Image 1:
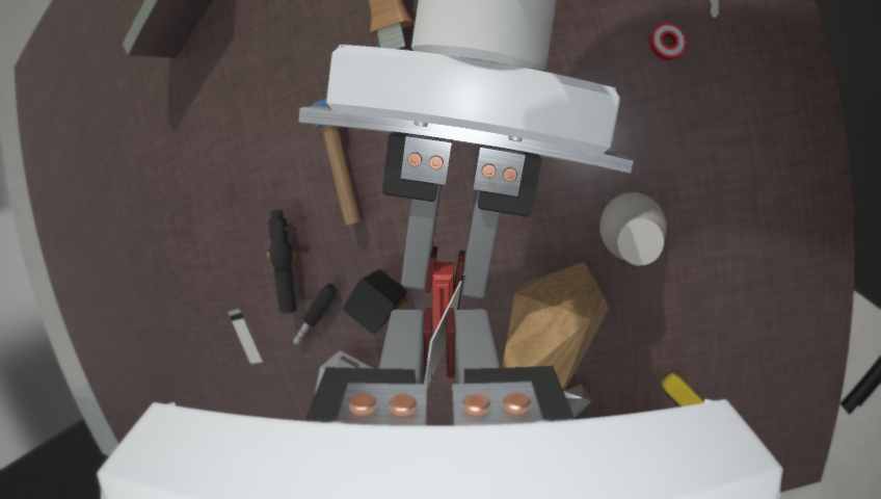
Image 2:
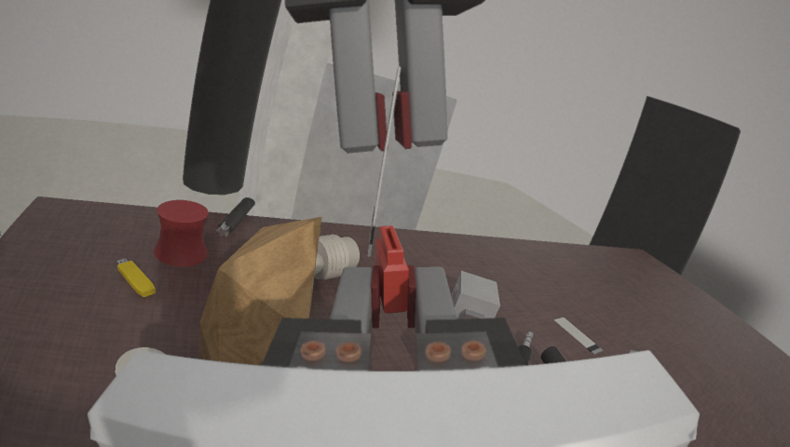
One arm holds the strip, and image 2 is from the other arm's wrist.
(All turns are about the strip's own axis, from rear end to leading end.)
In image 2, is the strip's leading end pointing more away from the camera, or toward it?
away

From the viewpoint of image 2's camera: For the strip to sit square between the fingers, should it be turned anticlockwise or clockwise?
anticlockwise

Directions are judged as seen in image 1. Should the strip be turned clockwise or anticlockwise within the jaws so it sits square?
anticlockwise
